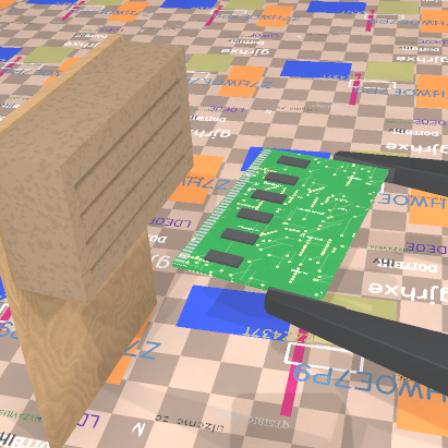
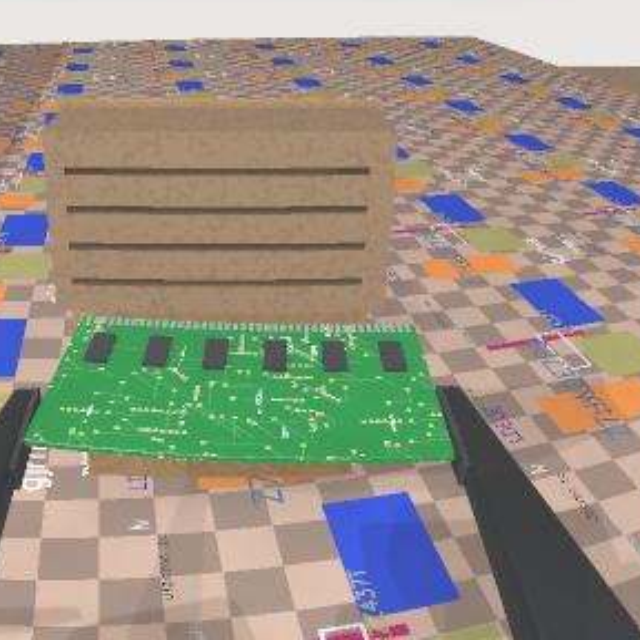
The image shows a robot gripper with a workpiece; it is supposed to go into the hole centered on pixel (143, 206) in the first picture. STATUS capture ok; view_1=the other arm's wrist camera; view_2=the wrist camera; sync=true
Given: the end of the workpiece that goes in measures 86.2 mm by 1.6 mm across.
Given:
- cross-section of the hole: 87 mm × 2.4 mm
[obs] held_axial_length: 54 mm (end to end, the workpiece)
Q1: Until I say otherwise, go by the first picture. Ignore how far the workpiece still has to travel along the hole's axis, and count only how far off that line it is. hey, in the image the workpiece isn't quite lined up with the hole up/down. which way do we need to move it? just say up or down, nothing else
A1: down

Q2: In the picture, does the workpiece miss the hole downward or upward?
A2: It misses upward in the picture.

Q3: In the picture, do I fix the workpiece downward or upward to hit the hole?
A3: Fix it downward in the picture.

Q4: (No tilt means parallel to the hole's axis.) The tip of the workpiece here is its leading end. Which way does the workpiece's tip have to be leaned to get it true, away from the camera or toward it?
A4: Toward

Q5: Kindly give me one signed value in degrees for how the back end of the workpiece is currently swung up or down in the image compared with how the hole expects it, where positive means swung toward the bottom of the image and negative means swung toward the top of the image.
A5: +2°

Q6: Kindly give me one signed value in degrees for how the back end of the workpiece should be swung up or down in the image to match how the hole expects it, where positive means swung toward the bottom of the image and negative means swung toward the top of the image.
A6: -2°

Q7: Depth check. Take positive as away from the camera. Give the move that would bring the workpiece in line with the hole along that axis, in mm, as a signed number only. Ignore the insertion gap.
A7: -4.3

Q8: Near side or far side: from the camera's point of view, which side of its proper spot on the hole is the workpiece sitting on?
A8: Far side

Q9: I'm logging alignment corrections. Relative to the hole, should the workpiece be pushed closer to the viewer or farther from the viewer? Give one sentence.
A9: It should be pushed closer to the viewer.
